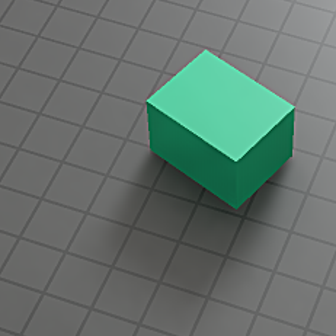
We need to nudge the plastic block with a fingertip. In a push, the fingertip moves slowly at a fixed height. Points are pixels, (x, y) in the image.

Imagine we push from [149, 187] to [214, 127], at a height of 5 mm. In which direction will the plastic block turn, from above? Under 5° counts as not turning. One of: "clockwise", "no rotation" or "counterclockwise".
clockwise
